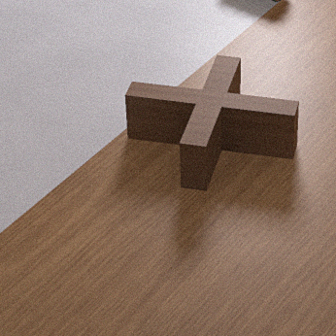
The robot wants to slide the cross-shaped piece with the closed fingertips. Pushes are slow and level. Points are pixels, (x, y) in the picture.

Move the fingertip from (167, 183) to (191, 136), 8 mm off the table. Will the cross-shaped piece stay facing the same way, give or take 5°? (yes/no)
yes
